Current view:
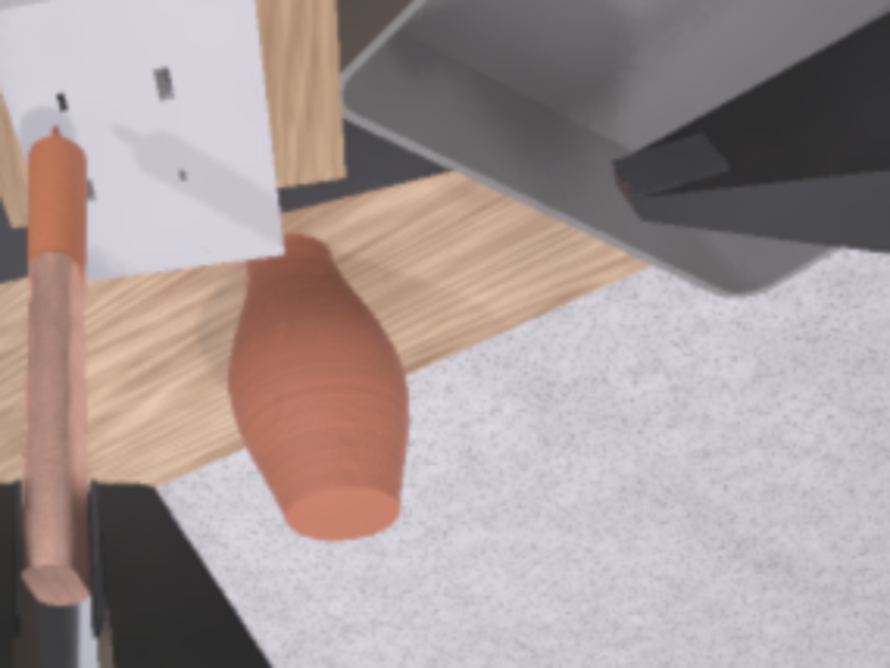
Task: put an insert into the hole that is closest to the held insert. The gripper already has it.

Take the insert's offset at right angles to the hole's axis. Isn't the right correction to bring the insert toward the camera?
No
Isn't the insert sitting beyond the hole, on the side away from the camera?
No
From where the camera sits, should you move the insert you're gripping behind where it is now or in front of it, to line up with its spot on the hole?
Behind
